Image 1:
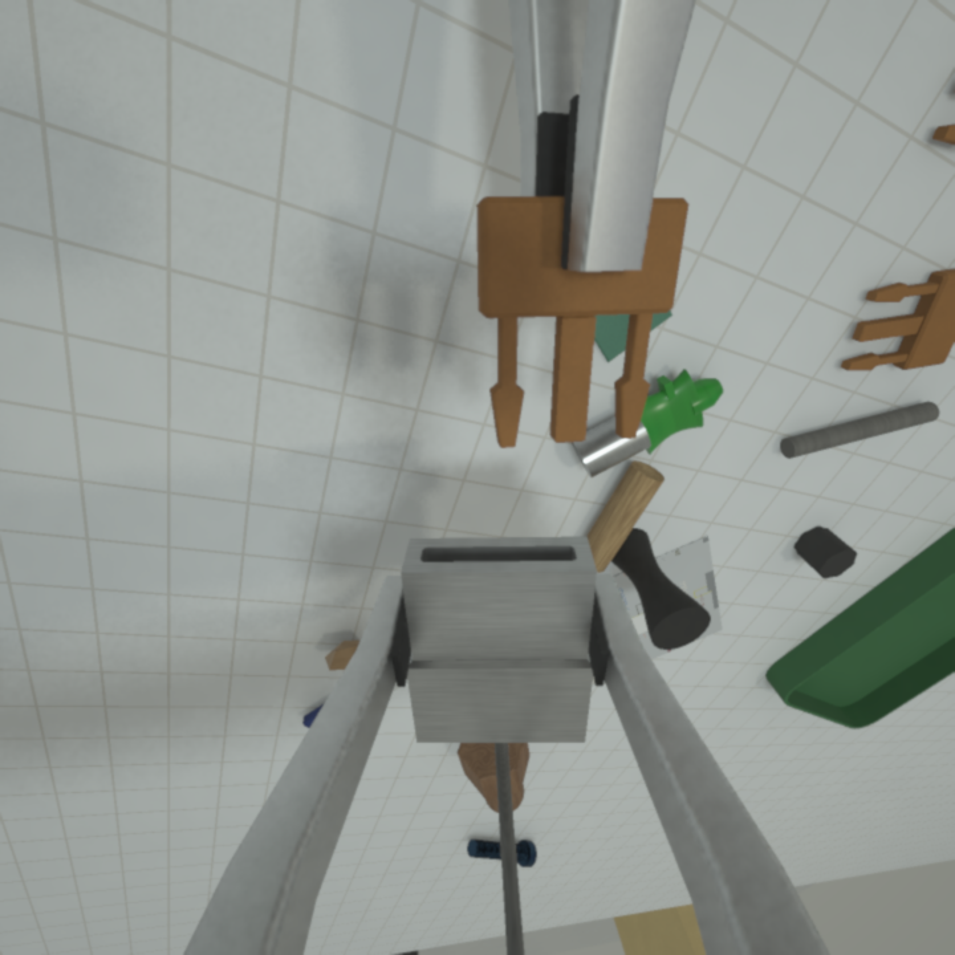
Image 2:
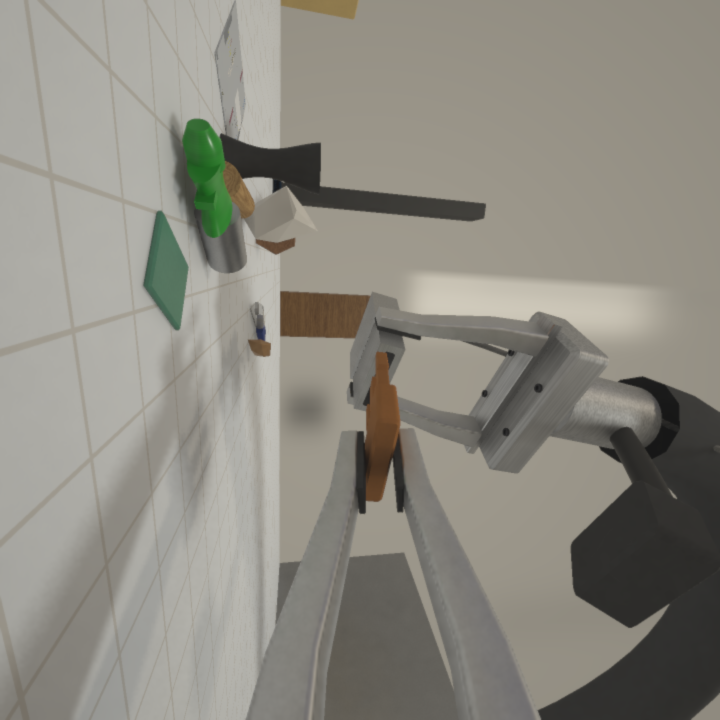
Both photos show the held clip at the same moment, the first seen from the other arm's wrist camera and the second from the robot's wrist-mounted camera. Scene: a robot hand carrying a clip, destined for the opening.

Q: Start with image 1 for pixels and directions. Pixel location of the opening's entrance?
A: [498, 553]
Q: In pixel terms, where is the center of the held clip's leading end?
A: [567, 439]
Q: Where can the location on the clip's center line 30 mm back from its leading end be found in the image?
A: [577, 291]
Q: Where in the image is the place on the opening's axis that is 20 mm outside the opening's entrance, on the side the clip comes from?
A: [497, 475]
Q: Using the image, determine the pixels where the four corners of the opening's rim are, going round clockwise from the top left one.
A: [422, 547], [573, 545], [577, 560], [419, 562]
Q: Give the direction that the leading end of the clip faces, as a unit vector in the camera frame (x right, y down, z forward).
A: [0.01, 0.90, 0.44]
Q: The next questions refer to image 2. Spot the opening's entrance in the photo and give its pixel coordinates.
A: [378, 380]
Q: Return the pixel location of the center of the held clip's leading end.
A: [375, 382]
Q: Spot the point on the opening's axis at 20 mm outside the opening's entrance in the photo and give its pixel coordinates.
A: [381, 406]
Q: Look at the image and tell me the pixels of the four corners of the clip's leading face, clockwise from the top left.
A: [376, 351], [386, 352], [375, 410], [366, 409]
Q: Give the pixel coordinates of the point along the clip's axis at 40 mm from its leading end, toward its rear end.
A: [379, 453]
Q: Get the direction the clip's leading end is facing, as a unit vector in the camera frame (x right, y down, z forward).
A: [-0.01, -0.53, 0.85]
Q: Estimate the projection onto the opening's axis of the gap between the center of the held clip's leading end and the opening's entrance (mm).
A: 24.4 mm
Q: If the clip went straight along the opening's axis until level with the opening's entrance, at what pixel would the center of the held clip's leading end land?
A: [372, 352]
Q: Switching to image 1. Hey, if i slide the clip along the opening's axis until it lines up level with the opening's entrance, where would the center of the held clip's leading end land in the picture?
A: [561, 532]
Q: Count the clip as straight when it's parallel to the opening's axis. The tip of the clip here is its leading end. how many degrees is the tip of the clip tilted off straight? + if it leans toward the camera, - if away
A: +2°
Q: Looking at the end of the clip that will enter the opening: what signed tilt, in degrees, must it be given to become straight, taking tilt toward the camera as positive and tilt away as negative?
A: -2°
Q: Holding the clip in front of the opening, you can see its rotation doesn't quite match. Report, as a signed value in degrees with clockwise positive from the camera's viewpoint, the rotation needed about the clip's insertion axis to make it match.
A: +11 degrees
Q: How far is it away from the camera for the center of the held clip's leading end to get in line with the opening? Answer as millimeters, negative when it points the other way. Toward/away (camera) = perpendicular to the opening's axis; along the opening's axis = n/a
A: -9.3
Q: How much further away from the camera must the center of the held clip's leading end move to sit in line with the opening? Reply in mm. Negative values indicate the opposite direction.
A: -9.3
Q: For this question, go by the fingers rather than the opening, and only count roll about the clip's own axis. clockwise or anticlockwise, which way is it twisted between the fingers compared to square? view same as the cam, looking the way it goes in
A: clockwise
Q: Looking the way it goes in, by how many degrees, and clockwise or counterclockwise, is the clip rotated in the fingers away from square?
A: It's rotated 11° clockwise away from square.
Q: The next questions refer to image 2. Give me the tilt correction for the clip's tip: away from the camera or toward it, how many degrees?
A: Toward the camera, 2°
